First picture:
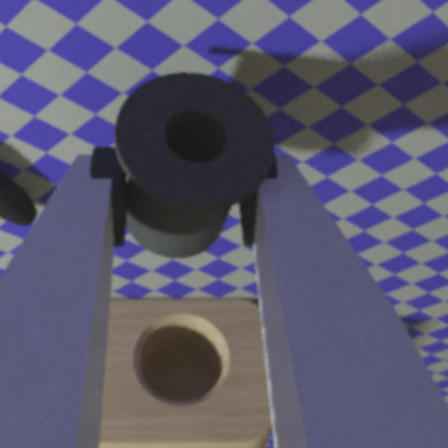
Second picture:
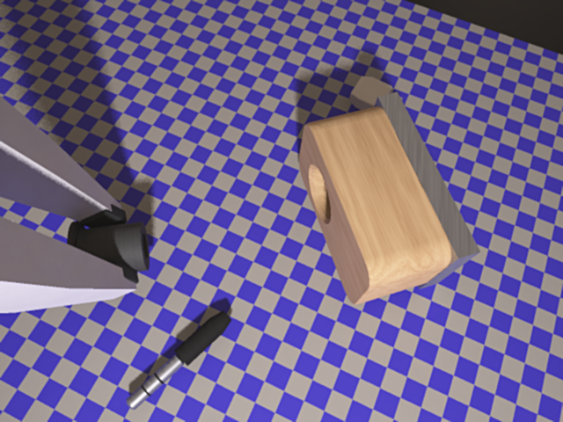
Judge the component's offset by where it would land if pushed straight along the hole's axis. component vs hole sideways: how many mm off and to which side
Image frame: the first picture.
3 mm, left

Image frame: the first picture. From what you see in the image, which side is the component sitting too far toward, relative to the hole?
The left

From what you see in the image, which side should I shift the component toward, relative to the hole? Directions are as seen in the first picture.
The right

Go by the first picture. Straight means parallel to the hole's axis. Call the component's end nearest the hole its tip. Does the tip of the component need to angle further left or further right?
Further right

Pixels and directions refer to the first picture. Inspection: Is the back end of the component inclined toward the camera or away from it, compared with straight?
The back end is inclined 2.4° toward the camera.
